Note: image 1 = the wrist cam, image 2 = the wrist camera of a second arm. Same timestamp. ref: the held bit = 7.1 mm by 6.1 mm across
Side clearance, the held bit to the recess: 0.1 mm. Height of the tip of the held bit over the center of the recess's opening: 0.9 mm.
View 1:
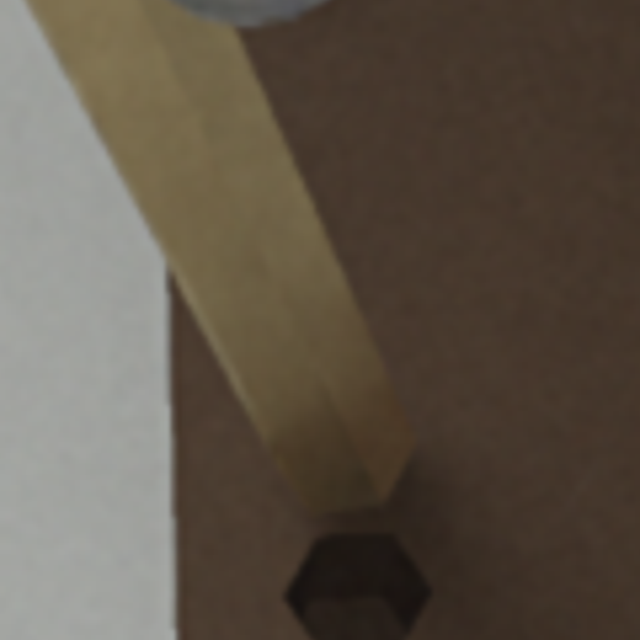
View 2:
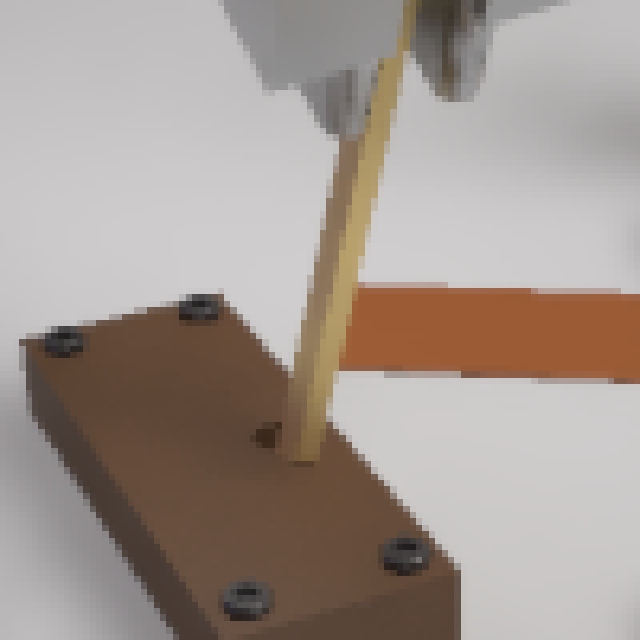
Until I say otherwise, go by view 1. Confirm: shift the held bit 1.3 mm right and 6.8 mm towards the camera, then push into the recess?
Not yet. Tilt the held bit's back end 13.9° right, pivoting on its leading end. Then make that move, and slide it straight in.
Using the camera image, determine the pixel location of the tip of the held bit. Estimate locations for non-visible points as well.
[346, 455]
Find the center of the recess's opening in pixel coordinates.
[357, 594]
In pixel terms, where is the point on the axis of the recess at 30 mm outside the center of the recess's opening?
[394, 311]
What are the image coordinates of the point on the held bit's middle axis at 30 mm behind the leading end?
[201, 159]
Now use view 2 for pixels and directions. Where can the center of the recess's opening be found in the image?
[276, 436]
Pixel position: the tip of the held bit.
[297, 453]
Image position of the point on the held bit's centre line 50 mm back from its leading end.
[369, 117]
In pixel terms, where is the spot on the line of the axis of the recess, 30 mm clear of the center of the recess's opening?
[266, 249]
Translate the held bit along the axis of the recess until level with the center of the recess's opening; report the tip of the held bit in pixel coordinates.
[297, 459]
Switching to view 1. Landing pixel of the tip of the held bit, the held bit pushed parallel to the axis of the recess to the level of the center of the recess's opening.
[346, 462]
